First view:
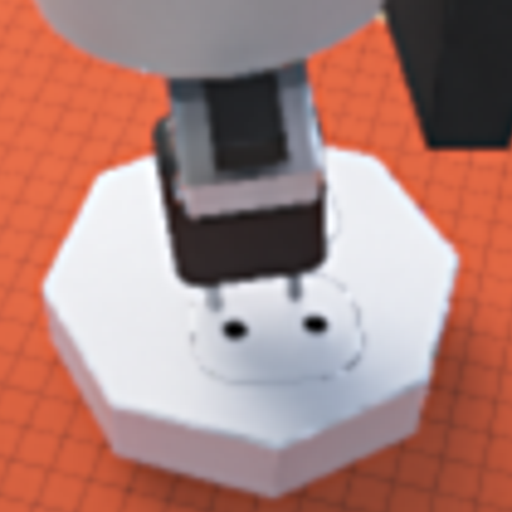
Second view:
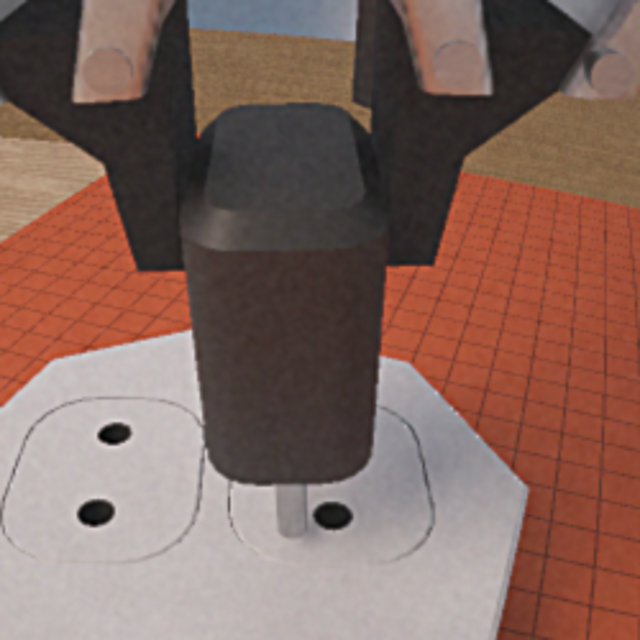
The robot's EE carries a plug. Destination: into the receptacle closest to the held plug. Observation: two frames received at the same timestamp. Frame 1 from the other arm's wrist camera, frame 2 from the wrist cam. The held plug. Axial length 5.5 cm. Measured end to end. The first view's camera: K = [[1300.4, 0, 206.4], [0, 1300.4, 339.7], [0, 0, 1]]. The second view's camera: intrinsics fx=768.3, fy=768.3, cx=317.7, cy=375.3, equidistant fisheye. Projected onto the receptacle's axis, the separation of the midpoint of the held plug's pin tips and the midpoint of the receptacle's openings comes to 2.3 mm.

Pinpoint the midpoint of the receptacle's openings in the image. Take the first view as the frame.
(275, 326)
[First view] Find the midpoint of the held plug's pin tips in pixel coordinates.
(254, 300)
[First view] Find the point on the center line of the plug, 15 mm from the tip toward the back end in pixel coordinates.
(250, 258)
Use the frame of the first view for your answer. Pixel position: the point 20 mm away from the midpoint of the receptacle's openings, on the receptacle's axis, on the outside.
(278, 271)
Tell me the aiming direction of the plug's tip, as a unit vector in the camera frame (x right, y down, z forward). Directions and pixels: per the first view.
[0.10, 0.62, 0.78]
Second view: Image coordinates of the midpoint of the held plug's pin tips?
(290, 480)
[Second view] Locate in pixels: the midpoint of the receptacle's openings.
(329, 473)
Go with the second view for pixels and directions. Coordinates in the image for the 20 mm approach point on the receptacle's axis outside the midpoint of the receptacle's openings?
(336, 372)
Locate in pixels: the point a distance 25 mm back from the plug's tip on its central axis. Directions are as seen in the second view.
(287, 355)
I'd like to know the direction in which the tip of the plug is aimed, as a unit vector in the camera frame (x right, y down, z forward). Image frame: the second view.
[-0.01, 0.76, 0.65]
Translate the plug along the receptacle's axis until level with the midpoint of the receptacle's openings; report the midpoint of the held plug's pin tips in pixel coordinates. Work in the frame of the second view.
(290, 491)
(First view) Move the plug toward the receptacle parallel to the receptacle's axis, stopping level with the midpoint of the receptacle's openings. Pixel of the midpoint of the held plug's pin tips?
(254, 307)
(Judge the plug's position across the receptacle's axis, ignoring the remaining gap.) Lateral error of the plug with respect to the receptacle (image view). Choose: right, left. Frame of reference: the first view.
Left
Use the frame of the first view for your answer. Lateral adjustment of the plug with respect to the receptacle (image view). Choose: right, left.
Right
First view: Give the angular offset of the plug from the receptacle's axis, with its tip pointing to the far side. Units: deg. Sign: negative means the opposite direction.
-1
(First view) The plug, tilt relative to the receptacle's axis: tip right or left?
right
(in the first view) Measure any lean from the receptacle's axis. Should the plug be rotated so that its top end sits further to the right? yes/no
yes
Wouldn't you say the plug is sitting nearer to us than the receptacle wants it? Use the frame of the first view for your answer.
No
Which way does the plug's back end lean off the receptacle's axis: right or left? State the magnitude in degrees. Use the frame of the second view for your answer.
2° left
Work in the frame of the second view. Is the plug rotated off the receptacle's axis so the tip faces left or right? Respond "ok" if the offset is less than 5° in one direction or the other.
ok
